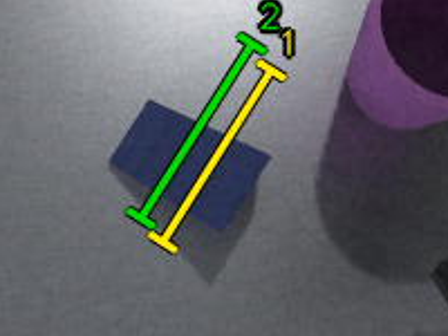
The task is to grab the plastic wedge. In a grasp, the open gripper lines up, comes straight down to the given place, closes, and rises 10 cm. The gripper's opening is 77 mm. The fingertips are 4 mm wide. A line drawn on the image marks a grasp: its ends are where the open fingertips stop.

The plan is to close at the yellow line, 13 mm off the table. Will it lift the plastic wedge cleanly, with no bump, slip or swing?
Yes
